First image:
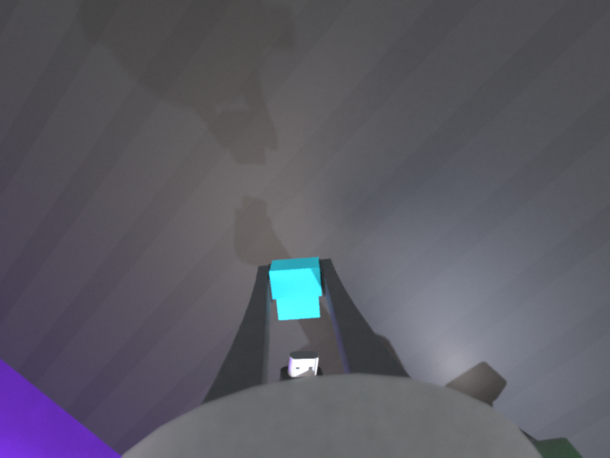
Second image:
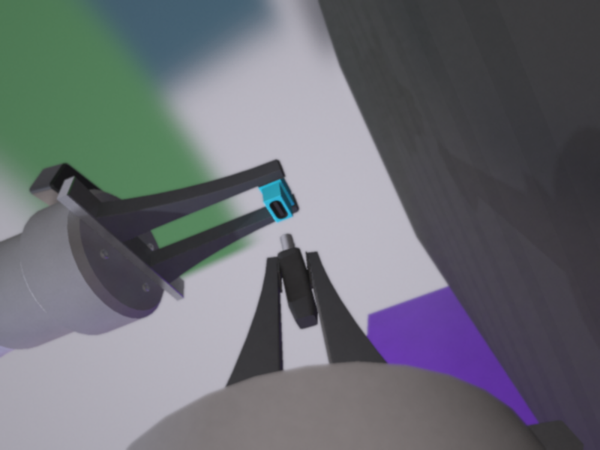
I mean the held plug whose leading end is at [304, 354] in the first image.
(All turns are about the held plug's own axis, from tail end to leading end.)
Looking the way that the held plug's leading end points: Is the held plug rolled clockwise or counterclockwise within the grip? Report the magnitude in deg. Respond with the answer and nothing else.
counterclockwise, 7.4 degrees
